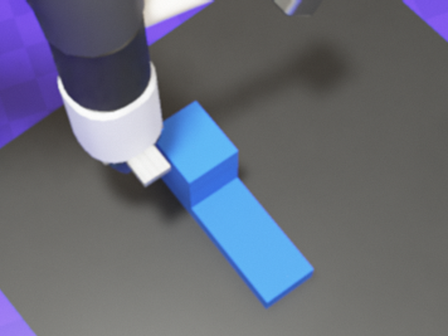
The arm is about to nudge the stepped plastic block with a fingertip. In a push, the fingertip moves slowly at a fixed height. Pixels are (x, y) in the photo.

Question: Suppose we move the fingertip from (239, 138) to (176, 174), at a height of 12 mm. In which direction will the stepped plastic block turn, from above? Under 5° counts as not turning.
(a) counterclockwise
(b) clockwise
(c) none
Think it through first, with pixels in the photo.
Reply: In the photo, it goes mostly left.
The center of mass is at (212, 186). Projected to the push's height, it's at (212, 192).
The push's line passes above the center of mass.
Pushing left, above the center of mass, turns it counterclockwise.
Answer: a
